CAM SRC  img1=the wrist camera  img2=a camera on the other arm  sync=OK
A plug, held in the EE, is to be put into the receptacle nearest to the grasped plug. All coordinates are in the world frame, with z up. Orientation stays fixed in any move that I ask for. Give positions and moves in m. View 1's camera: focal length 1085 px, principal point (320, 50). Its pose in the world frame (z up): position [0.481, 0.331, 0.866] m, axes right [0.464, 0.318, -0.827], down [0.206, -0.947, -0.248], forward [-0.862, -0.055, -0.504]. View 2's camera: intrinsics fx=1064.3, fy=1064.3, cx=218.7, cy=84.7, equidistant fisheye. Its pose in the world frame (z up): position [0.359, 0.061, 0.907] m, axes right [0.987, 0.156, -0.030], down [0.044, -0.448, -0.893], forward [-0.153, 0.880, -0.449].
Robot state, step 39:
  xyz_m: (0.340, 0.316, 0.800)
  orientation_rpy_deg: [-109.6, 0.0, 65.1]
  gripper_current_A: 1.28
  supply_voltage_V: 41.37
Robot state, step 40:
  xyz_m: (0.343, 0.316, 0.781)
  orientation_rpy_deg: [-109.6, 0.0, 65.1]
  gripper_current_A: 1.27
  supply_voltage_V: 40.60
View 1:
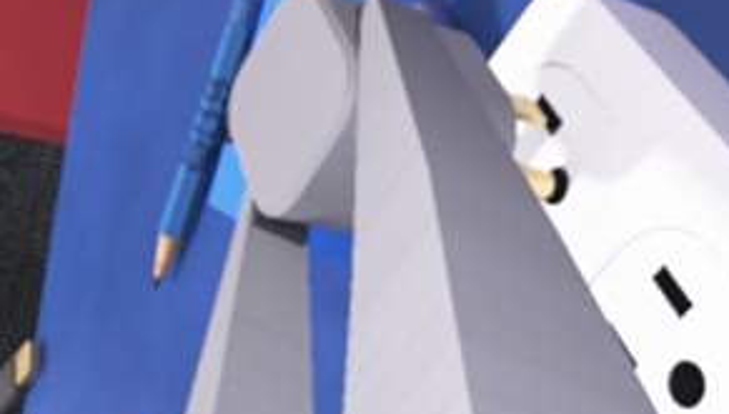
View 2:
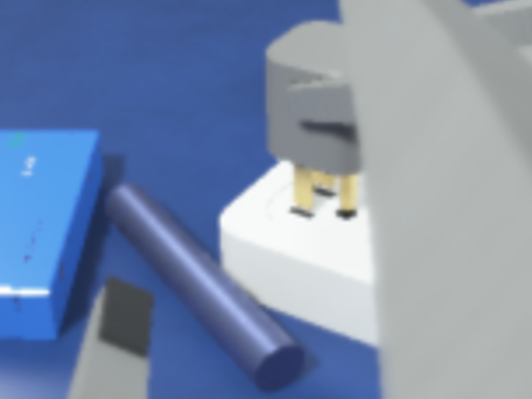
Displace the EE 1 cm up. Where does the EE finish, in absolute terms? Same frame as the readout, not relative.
(0.343, 0.316, 0.791)
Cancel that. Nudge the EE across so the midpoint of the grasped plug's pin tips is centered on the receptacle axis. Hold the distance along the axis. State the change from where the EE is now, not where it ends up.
(0.000, 0.000, 0.000)
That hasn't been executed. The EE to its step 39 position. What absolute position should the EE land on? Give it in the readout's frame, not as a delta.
(0.340, 0.316, 0.800)
